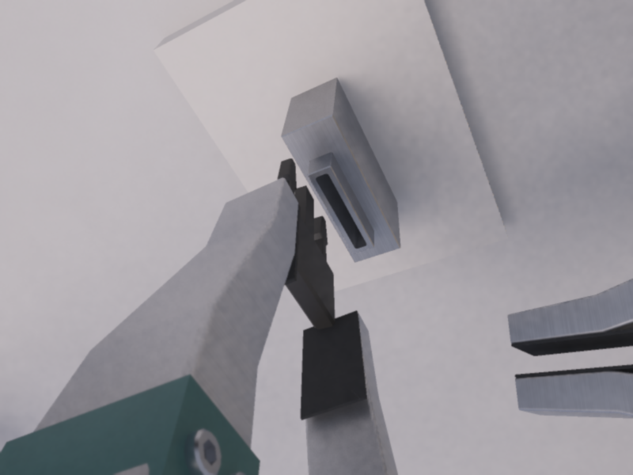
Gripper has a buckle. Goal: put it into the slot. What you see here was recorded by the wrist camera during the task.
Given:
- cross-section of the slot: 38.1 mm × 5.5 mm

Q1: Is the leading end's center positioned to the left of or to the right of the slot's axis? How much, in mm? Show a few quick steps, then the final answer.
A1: Leading end at (304,193), slot at (342,213)
Gap along the axis ≈ 6.2 mm
Pushed straight in, it lands at (305,184)
Its miss has a component of 39.3 px to the left
Scale that way ≈ 2.57 px/mm
Offset = 39.3 / 2.57 = 15.3 mm
Final answer: 15.3 mm left

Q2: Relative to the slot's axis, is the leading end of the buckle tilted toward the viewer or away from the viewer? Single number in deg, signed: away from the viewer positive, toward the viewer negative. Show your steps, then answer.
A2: If it were straight, the buckle would be seen about 34° from end-on
It's seen about 40° from end-on
Its rear end leans 40 - 34 = 6° away from the viewer, so its leading end points toward the viewer
Final answer: -6

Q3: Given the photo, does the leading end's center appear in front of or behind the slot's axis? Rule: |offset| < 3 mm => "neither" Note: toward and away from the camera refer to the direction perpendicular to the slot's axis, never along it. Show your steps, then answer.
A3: Leading end at (304,193), slot at (342,213)
Gap along the axis ≈ 6.2 mm
Pushed straight in, it lands at (305,184)
Its miss has a component of 24.6 px toward the viewer
Scale that way ≈ 2.13 px/mm
Offset = 24.6 / 2.13 = 11.5 mm
Final answer: In front

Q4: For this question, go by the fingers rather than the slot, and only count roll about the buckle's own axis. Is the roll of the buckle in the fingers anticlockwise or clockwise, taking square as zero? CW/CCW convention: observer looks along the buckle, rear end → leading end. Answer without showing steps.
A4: Clockwise

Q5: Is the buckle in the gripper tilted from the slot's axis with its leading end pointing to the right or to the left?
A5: Left

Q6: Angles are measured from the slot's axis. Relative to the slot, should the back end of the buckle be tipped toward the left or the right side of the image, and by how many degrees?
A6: Toward the left side, 5 degrees

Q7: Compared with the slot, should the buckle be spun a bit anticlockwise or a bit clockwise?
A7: anticlockwise

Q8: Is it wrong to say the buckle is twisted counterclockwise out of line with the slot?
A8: Yes

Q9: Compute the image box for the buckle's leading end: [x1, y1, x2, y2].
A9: [280, 157, 326, 225]

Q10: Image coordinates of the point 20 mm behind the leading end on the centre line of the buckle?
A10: (303,230)

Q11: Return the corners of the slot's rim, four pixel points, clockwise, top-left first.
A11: (314,177), (327,172), (367,245), (355,249)

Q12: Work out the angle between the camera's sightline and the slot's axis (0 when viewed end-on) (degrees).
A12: 36

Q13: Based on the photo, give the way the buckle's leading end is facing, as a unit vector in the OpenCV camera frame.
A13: [0.00, -0.71, 0.71]
